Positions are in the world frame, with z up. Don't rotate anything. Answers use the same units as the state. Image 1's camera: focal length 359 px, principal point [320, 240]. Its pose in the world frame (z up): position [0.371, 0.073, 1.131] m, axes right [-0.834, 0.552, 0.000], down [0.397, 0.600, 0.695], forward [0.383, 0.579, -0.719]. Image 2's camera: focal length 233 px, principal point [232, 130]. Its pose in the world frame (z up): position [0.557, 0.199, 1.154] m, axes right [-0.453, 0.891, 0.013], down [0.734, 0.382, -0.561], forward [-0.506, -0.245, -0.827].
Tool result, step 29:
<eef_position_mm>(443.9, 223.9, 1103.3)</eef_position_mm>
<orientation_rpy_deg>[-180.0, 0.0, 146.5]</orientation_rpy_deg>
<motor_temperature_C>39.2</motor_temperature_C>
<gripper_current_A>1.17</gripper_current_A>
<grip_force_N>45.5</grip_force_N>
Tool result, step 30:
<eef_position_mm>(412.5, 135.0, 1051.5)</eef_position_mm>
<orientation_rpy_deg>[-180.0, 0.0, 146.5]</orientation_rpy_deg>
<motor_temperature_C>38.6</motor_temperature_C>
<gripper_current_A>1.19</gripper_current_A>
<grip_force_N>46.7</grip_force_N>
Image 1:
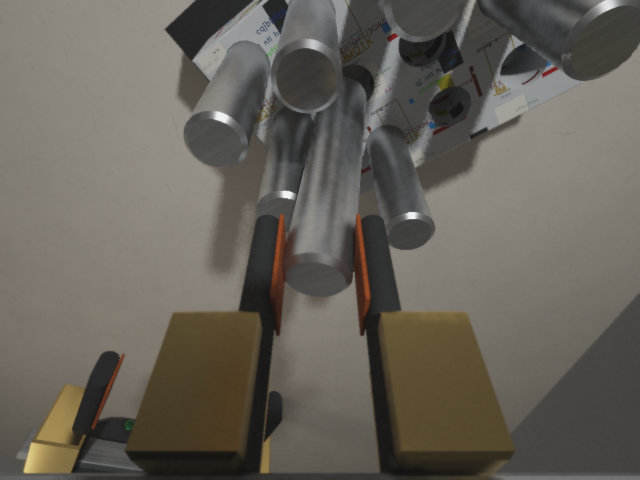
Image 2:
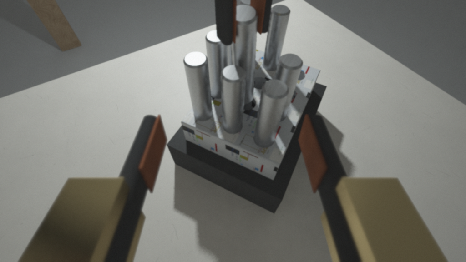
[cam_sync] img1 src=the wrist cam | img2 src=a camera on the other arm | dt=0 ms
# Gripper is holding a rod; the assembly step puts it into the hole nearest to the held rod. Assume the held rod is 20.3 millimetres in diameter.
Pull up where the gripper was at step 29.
(443.9, 223.9, 1103.3)

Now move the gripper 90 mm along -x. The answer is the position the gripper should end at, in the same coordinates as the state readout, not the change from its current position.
(322.5, 135.0, 1051.5)
